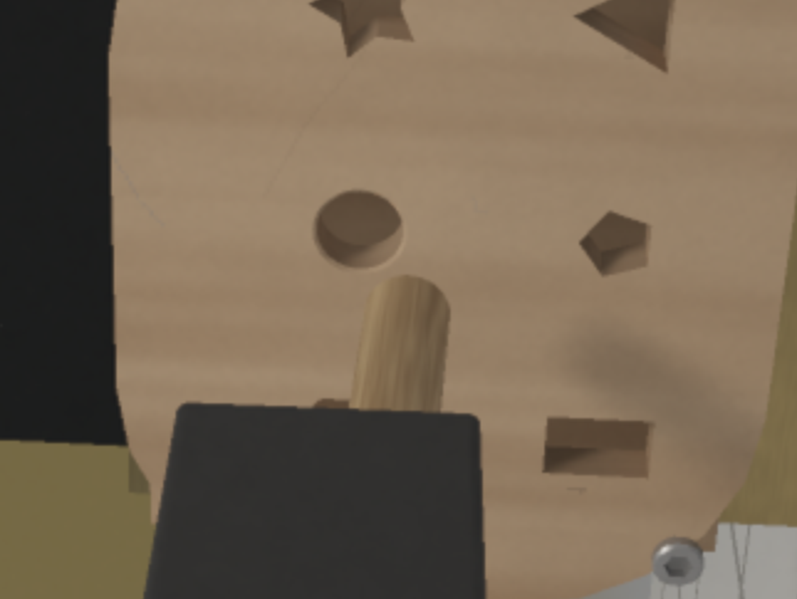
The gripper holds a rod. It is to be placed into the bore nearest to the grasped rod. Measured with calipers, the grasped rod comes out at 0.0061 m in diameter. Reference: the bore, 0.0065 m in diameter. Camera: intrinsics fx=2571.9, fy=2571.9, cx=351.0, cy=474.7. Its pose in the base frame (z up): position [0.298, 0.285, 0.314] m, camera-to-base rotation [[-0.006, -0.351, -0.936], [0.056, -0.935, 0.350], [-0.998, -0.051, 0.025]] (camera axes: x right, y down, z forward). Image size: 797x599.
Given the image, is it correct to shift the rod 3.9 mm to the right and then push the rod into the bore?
No. That move goes the wrong way. Move the rod 3.9 mm to the left. Then push it straight in.
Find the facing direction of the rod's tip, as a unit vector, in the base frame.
[-0.60, 0.80, -0.03]
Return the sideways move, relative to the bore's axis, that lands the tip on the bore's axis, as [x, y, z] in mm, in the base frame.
[0.1, 0.1, 3.9]
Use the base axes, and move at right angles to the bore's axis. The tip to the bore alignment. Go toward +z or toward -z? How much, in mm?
3.9 mm +z
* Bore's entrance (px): (359, 232)
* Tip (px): (407, 313)
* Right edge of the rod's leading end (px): (450, 317)
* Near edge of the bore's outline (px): (362, 193)
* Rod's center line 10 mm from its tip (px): (398, 383)
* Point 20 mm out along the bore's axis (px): (346, 369)
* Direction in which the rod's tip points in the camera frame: [0.08, -0.53, 0.84]
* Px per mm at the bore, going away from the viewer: 11.9
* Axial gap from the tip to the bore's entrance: 11.6 mm
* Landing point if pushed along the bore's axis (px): (412, 236)
